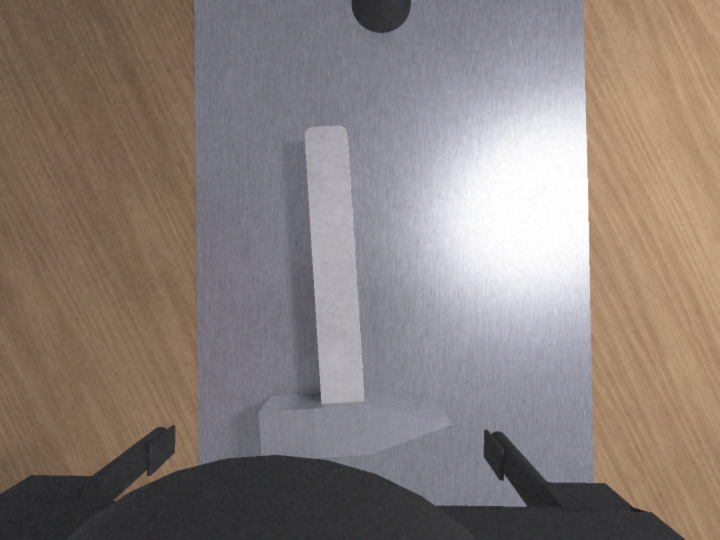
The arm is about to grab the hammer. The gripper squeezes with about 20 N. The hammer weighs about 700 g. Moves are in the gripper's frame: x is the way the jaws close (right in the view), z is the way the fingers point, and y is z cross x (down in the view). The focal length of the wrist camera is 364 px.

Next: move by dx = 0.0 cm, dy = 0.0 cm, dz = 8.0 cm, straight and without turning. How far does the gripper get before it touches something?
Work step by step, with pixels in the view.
Path of the gripper's tip: (329, 440) to (341, 376)
Height above the table: 12.5 cm to 4.5 cm
Nothing is in the way.
Answer: All the way
